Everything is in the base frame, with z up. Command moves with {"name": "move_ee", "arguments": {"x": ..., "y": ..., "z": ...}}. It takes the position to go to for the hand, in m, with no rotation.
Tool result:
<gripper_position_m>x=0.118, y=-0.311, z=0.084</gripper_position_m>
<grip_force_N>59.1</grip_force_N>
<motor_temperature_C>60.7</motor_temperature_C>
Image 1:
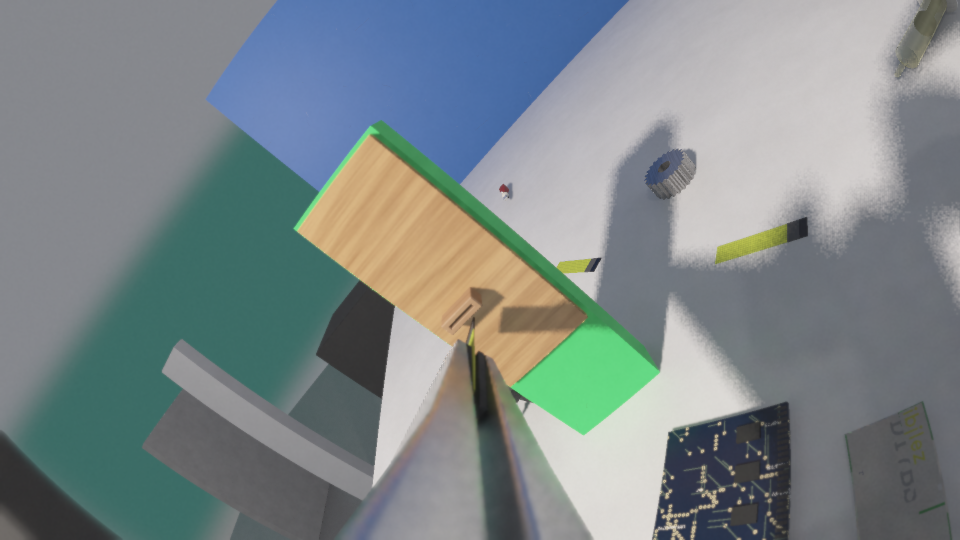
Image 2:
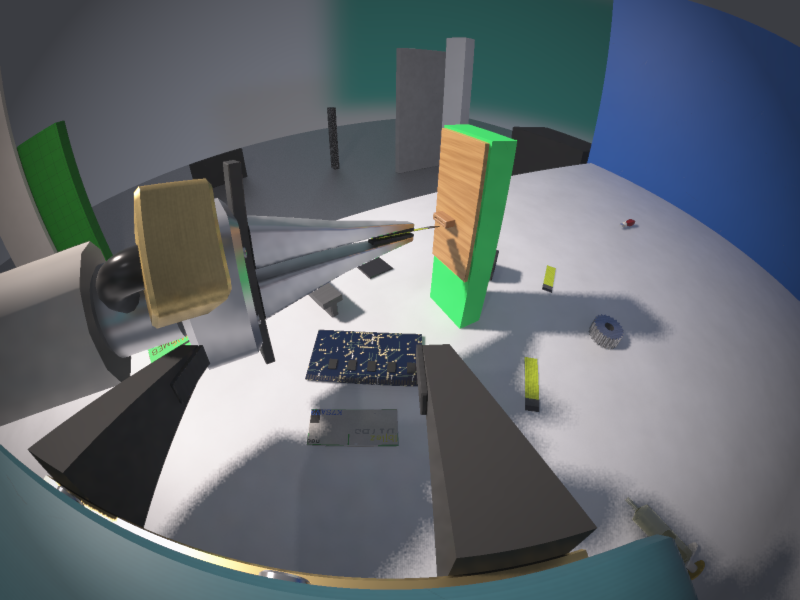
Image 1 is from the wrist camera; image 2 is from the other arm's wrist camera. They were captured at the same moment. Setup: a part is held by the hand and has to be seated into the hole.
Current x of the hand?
0.118
